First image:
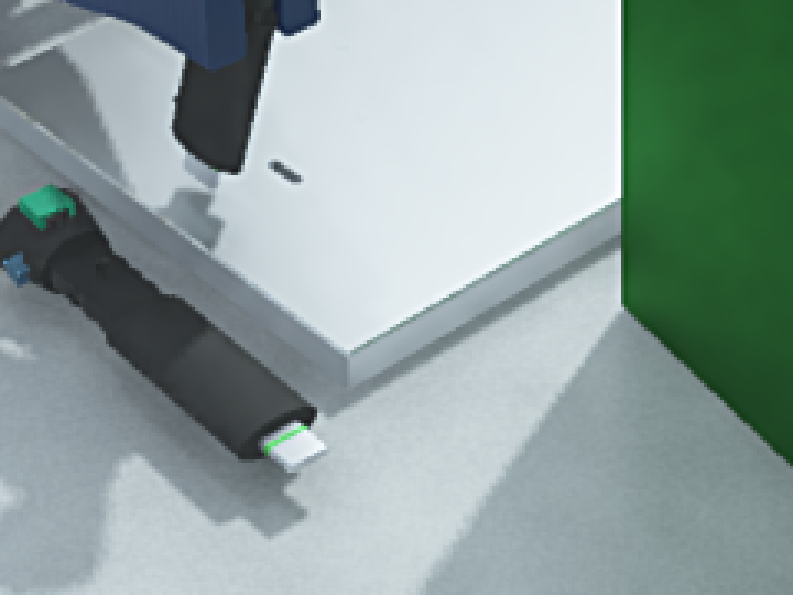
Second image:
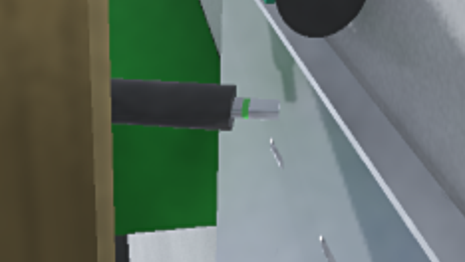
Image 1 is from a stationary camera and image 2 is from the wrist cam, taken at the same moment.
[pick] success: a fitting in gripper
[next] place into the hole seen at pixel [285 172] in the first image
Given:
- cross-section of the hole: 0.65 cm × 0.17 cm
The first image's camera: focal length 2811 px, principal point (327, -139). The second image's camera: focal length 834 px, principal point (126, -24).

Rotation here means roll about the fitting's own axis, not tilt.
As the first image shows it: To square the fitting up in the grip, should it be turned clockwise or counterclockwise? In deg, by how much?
15 deg clockwise
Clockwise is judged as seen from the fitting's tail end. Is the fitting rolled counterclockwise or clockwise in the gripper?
Counterclockwise
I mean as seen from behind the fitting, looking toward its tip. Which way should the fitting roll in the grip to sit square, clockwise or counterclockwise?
Clockwise
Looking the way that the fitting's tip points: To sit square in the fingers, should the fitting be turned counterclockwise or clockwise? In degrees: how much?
15 deg clockwise
